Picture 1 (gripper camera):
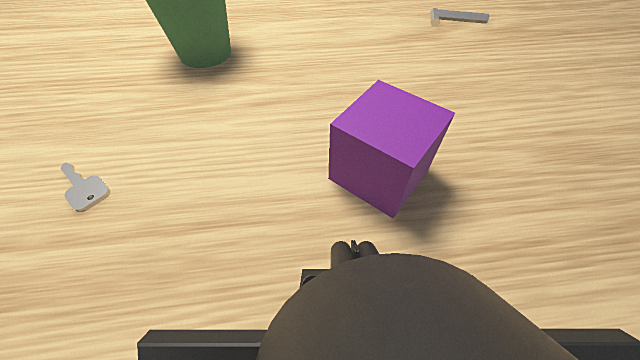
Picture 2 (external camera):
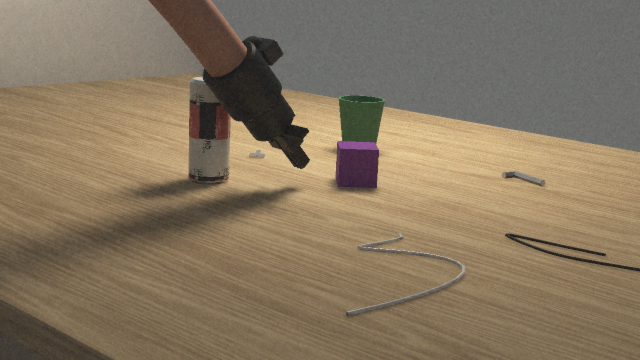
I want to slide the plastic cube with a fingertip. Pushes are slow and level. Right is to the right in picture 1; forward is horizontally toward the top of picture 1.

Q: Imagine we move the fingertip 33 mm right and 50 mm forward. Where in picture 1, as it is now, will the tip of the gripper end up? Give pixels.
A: (405, 174)

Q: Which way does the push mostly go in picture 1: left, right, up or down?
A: up

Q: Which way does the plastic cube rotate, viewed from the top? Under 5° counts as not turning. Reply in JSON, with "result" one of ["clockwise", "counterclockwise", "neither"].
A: {"result": "counterclockwise"}
